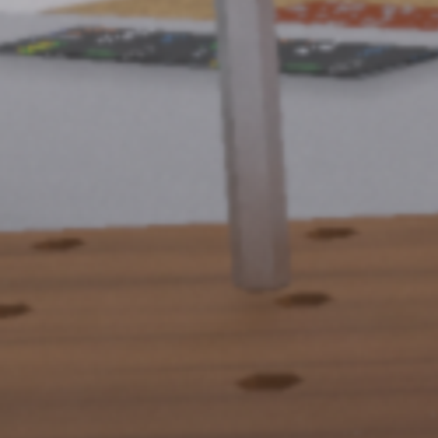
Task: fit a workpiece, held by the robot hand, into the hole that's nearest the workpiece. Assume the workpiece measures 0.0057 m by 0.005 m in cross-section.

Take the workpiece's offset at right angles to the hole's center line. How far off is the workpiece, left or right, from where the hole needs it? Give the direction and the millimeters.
3.8 mm left
